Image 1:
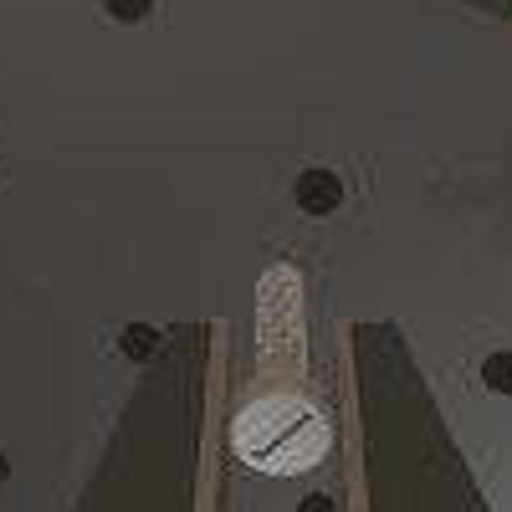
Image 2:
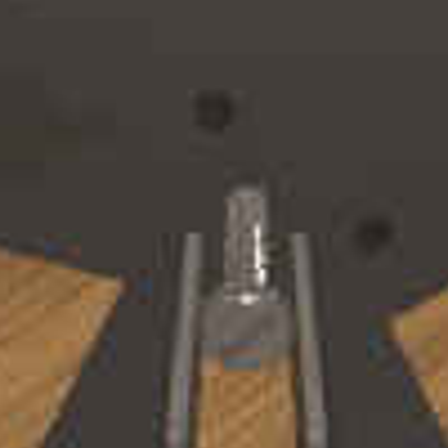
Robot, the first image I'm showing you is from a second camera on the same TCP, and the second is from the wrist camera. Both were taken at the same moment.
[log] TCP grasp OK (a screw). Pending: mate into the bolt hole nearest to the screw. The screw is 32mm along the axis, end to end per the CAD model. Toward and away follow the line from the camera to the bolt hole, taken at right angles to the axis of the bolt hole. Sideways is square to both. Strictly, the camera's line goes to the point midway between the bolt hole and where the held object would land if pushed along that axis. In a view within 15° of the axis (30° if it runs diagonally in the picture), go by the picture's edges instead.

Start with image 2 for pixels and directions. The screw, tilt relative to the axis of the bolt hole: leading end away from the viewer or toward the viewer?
away

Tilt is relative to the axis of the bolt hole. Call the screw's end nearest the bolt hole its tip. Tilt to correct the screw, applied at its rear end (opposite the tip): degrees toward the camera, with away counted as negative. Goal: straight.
-7°

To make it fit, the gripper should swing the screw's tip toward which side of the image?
Left

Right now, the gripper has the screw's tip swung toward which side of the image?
Right
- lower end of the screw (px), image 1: (281, 282)
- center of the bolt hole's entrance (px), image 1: (318, 191)
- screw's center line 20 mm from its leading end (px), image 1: (281, 371)
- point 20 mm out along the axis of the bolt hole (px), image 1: (281, 249)
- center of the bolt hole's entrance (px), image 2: (214, 112)
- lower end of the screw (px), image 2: (246, 203)
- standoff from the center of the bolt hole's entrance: 0.029 m
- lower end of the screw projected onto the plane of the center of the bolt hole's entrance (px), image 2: (199, 113)
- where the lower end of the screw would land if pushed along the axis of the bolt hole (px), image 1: (334, 193)

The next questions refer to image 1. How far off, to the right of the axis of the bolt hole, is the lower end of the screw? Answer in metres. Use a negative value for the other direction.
0.002

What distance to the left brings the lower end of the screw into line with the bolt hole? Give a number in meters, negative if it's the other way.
0.002
